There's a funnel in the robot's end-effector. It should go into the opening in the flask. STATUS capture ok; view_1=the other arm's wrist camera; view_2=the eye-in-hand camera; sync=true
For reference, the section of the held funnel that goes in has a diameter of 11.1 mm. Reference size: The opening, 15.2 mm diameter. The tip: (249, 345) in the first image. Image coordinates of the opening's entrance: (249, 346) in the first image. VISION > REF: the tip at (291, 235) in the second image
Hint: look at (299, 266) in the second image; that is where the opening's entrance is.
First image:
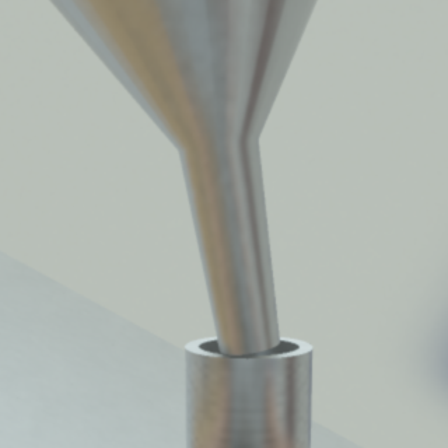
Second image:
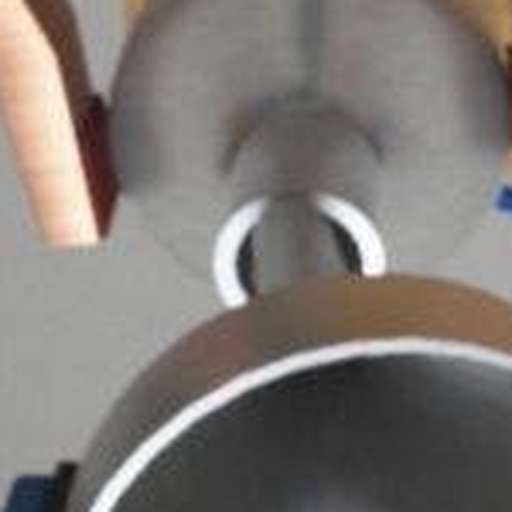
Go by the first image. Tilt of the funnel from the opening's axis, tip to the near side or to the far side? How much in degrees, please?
Far side, 4°
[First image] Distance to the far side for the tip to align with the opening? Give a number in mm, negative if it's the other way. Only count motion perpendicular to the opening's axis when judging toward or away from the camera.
5
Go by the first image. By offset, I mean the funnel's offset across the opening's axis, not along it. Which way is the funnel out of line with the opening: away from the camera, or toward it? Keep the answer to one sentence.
It is out of line toward the camera.
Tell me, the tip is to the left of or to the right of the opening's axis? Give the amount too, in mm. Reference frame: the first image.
0 mm
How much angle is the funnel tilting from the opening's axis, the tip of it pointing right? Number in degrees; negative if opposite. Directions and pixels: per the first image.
9
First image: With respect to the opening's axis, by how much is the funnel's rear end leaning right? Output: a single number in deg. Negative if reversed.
-9
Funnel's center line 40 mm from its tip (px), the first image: (204, 56)
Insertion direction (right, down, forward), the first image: [-0.01, 0.98, 0.20]
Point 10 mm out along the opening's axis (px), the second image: (295, 314)
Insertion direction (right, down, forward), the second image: [0.00, -0.33, 0.94]
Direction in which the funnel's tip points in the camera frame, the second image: [-0.14, -0.25, 0.96]
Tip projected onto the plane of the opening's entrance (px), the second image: (291, 231)
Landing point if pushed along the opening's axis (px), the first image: (249, 351)
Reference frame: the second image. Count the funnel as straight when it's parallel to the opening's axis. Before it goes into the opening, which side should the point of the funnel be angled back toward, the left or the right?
It should be angled back toward the right.
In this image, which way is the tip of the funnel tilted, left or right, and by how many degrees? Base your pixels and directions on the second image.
Left, 8 degrees
